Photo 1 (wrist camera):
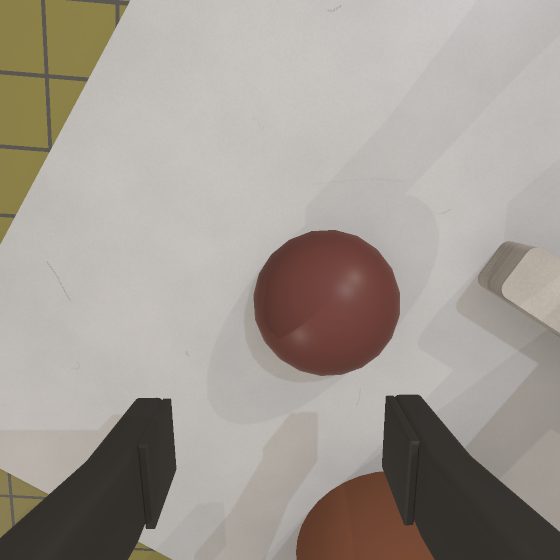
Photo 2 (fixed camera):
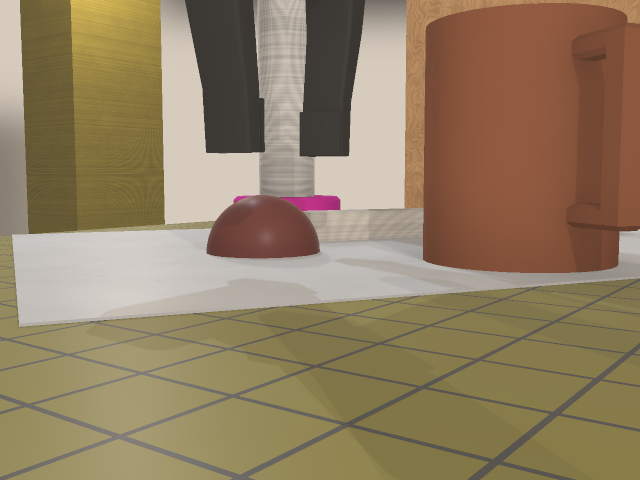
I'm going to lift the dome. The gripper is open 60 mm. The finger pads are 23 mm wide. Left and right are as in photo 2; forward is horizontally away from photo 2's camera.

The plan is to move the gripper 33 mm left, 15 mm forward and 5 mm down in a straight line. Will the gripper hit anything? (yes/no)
no
